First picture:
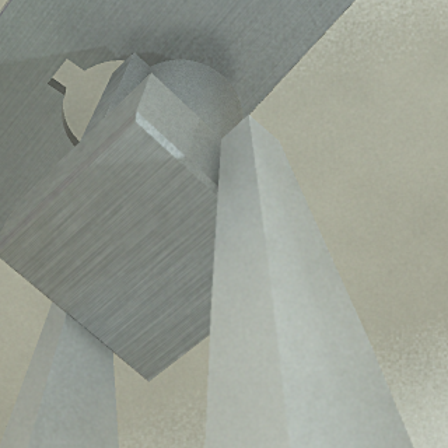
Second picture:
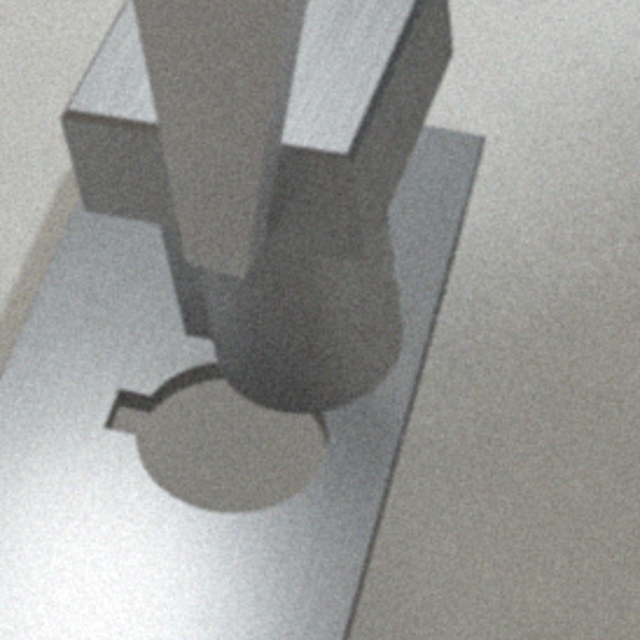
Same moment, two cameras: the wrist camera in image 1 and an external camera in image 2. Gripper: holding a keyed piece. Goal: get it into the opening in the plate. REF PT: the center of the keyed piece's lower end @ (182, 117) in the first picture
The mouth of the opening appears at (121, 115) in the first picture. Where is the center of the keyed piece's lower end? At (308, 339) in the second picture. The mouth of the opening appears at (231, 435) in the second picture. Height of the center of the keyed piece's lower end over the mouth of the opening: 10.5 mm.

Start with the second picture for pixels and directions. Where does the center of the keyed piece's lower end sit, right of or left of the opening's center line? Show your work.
Leading end at (308, 339), opening at (231, 435)
Gap along the axis ≈ 10.5 mm
Pushed straight in, it lands at (306, 383)
Its miss has a component of 73.4 px right
Scale that way ≈ 6.62 px/mm
Offset = 73.4 / 6.62 = 11.1 mm
Answer: right
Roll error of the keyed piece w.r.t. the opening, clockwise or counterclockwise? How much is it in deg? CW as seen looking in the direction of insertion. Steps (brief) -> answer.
Across its leading end, its midline runs from (207, 320) to (413, 360)
Matched to the opening, that would run from (204, 327) to (416, 352)
So it's rolled about 5° clockwise
Answer: clockwise, 5 degrees
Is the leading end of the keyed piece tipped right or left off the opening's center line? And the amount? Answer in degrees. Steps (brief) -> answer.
Leading end at (308, 339)
30 mm back along its center line: (284, 203)
If it were straight, that would be at (315, 202)
The difference has a component of 31.1 px left
At about 7.18 px/mm, that's 31.1 / 7.18 = 4.3 mm
Its back end leans asin(4.3 / 30) = 8° that way, so its leading end points right
Answer: right, 8 degrees
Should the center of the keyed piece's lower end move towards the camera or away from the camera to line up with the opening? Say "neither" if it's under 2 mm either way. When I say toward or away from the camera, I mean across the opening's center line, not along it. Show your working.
The second picture: leading end at (308, 339), opening at (231, 435)
The first picture: leading end at (182, 117), opening at (121, 115)
Let g be the gap along the axis, d the offset away from the second picture's camera, and s the offset to the right in the second picture
s ≈ 11.1 mm
In the second picture it looks 14.4 mm out along the axis: 0.61 g + 0.79 d - 0.02 s = 14.4
In the first picture it looks -0.6 mm out along the axis: 0.45 g - 0.84 d + 0.31 s = -0.6
Solving: g = 10.5 mm, d = 10.4 mm
Answer: towards
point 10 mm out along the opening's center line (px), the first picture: (119, 134)
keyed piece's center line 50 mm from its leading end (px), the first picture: (152, 223)
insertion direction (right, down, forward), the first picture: [0.01, -0.53, 0.85]
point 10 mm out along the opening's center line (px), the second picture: (232, 393)
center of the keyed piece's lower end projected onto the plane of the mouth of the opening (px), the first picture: (181, 97)
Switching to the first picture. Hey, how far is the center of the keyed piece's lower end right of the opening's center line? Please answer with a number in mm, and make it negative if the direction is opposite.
14.4
